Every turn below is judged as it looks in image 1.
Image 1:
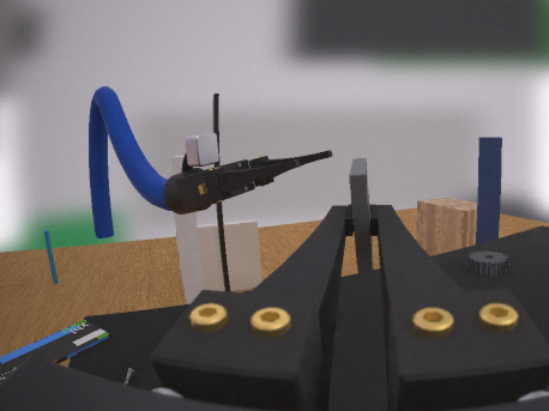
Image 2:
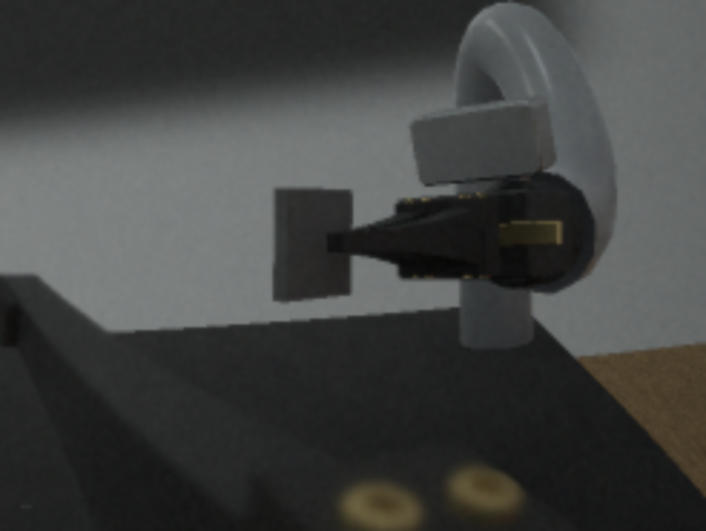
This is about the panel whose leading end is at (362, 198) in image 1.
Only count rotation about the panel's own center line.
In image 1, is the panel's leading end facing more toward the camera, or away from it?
Away
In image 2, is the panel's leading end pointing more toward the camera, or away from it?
Toward
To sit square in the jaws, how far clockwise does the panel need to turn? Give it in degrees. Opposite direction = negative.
4
